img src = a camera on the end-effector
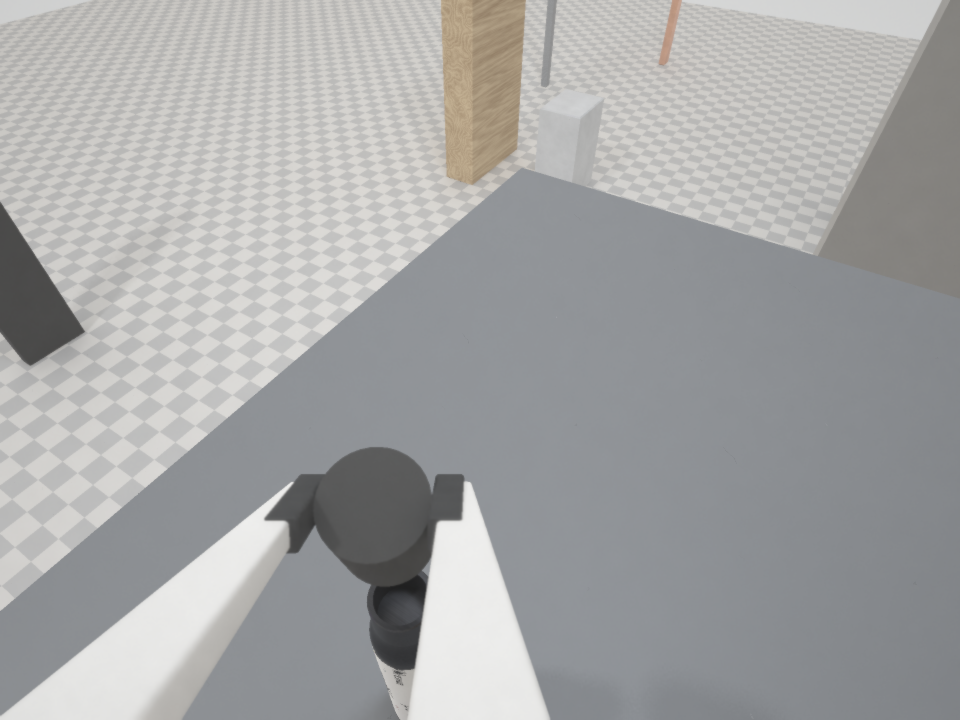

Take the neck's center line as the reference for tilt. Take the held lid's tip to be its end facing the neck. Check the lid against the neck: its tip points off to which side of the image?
Right

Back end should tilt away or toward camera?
away

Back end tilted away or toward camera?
toward
